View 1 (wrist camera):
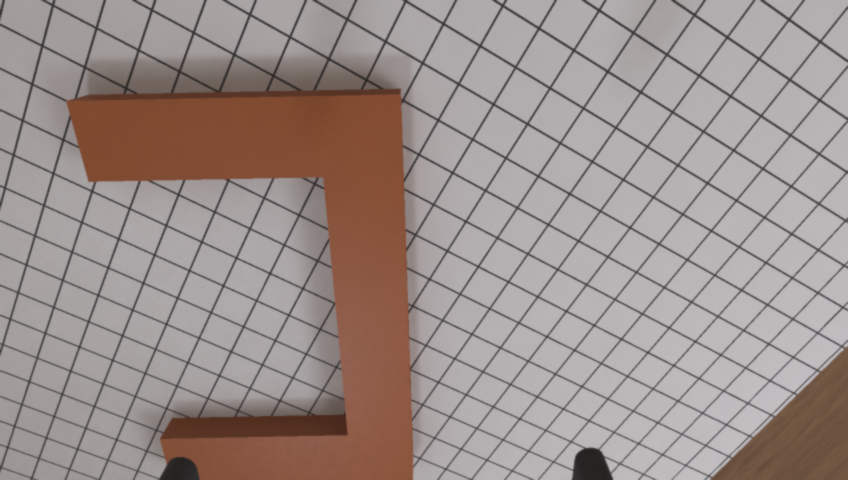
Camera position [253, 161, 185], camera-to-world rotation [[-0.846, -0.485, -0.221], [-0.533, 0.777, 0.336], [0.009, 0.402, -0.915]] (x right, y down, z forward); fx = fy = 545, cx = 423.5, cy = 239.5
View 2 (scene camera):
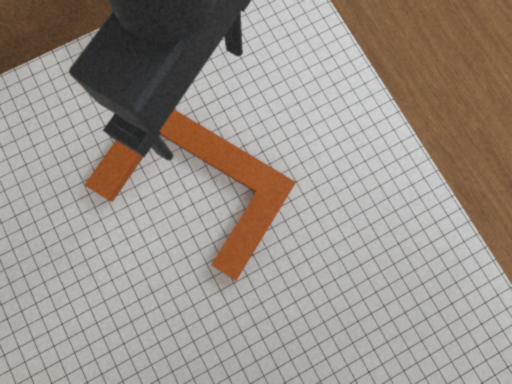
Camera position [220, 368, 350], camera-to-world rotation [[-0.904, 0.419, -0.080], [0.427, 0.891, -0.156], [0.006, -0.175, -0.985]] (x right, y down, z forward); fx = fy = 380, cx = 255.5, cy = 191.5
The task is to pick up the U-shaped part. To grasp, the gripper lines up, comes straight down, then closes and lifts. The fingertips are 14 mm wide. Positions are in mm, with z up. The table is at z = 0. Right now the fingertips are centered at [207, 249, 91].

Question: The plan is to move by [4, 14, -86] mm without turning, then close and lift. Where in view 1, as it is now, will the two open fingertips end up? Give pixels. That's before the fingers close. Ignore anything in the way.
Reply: [257, 316] and [483, 311]

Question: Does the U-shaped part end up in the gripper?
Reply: Yes.
